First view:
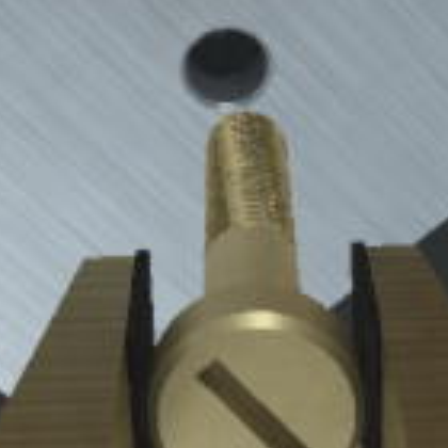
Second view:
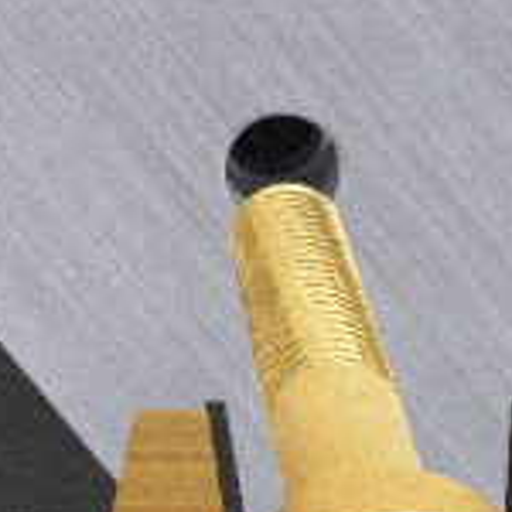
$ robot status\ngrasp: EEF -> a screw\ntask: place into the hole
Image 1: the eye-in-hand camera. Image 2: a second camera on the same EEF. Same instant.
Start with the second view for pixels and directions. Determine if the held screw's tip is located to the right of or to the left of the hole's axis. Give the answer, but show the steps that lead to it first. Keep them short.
Tip at (285, 234), hole at (283, 172)
Gap along the axis ≈ 17.9 mm
Pushed straight in, it lands at (272, 178)
Its miss has a component of 10.4 px to the left
Scale that way ≈ 12.97 px/mm
Offset = 10.4 / 12.97 = 0.8 mm
Answer: left

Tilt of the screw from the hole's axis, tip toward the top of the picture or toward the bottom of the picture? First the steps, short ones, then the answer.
Tip at (285, 234)
30 mm back along its center line: (341, 440)
If it were straight, that would be at (315, 360)
The difference has a component of 82.1 px toward the bottom of the picture
At about 17.05 px/mm, that's 82.1 / 17.05 = 4.8 mm
Its tail end leans asin(4.8 / 30) = 9° that way, so its tip points toward the top of the picture
Answer: up

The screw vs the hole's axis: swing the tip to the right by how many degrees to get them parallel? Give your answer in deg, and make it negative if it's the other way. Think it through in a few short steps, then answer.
Tip at (285, 234)
30 mm back along its center line: (341, 440)
If it were straight, that would be at (315, 360)
The difference has a component of 26.9 px to the right
At about 17.63 px/mm, that's 26.9 / 17.63 = 1.5 mm
Its tail end leans asin(1.5 / 30) = 3° that way, so its tip points to the left
Answer: 3

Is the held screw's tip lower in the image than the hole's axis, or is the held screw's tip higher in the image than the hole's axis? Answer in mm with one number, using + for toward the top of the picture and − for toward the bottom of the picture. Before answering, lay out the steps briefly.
Tip at (285, 234), hole at (283, 172)
Gap along the axis ≈ 17.9 mm
Pushed straight in, it lands at (272, 178)
Its miss has a component of 6.9 px toward the bottom of the picture
Scale that way ≈ 12.69 px/mm
Offset = 6.9 / 12.69 = 0.5 mm
Answer: -0.5
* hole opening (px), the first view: (227, 69)
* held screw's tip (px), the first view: (246, 146)
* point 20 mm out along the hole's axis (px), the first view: (239, 163)
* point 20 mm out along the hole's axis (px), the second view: (299, 233)
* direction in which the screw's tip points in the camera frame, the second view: [0.00, -0.27, 0.96]
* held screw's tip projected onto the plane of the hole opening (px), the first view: (234, 64)

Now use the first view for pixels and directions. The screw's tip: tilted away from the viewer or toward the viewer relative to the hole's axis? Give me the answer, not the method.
away

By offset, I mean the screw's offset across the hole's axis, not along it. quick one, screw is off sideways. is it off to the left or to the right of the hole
to the right

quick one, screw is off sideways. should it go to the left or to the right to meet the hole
to the left

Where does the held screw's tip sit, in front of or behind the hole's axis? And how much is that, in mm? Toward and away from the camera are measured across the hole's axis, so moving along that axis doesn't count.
in front, 0.5 mm
